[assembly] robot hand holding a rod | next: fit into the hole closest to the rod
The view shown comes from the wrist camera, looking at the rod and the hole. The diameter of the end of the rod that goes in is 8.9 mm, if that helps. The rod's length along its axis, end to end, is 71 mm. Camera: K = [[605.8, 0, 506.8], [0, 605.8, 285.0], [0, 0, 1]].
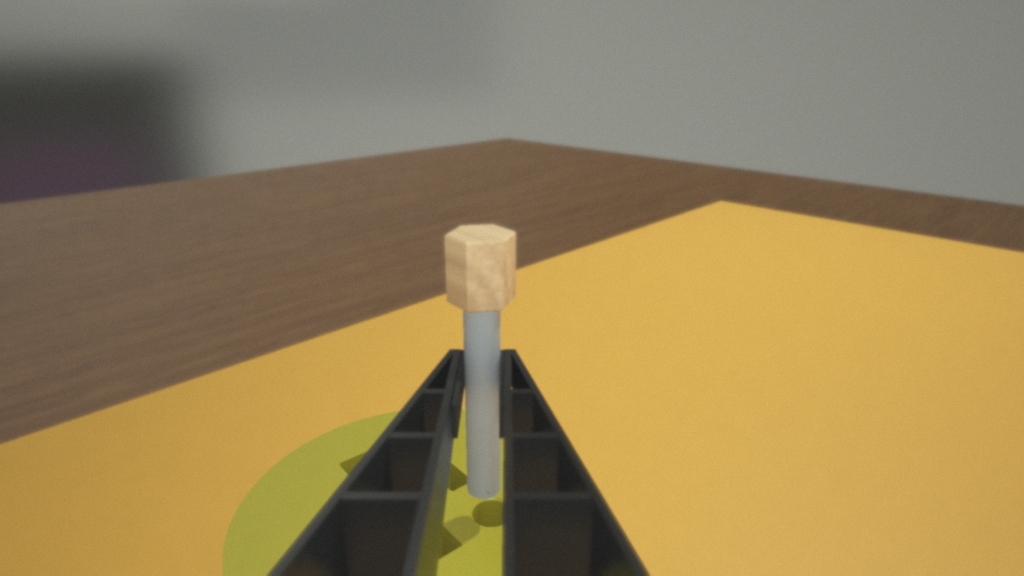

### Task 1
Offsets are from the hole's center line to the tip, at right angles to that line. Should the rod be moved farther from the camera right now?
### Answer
Yes
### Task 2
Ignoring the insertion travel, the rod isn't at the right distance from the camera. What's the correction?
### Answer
Move it farther from the camera.
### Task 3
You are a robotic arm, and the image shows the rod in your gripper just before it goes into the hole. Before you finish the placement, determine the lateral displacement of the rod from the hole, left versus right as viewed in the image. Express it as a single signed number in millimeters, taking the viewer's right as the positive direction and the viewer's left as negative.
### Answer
-2 mm
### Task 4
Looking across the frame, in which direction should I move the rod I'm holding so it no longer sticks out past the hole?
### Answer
To the right.
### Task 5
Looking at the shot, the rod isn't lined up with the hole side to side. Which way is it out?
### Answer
Left
